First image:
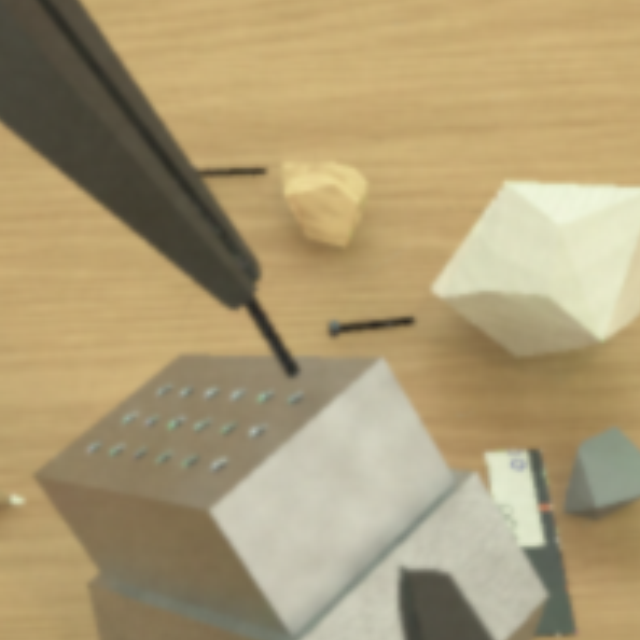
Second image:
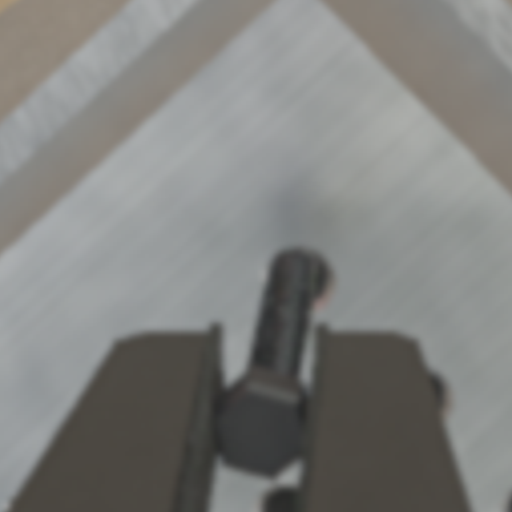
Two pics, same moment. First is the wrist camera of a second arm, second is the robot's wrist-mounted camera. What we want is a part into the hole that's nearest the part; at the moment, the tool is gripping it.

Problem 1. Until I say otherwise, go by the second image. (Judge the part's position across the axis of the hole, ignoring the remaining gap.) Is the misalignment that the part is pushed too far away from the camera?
No

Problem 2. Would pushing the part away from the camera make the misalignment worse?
No
